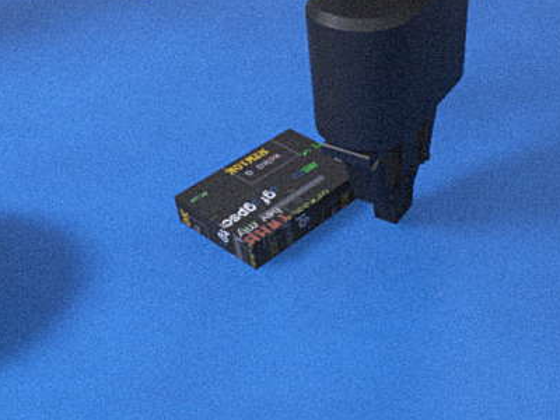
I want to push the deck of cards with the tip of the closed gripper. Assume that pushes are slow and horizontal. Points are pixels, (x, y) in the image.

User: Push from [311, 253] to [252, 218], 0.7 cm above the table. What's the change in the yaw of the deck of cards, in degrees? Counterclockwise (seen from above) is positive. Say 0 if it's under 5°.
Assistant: -23
